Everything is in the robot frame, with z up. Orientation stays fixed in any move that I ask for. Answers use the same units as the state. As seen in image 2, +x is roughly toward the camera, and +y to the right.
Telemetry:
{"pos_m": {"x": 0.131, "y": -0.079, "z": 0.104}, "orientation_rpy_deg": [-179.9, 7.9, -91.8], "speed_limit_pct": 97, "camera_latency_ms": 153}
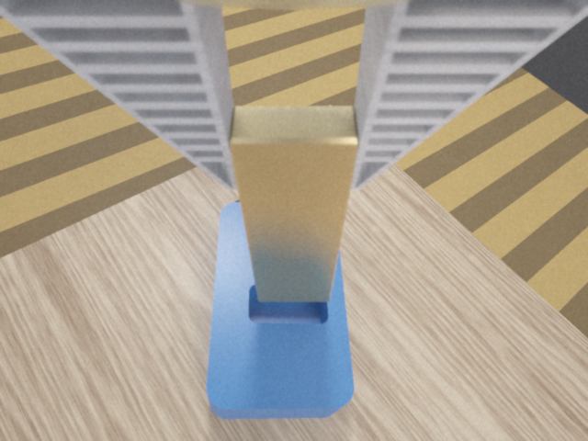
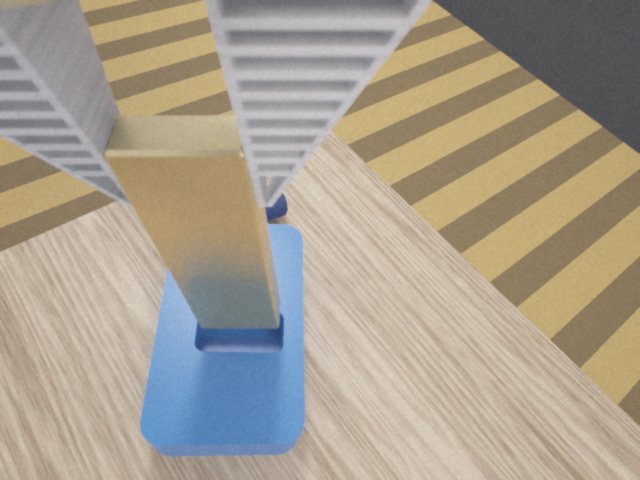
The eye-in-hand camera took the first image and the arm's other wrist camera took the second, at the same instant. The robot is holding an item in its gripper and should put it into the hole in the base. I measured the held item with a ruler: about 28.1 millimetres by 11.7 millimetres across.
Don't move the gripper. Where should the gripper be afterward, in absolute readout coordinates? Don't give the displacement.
{"x": 0.131, "y": -0.079, "z": 0.104}
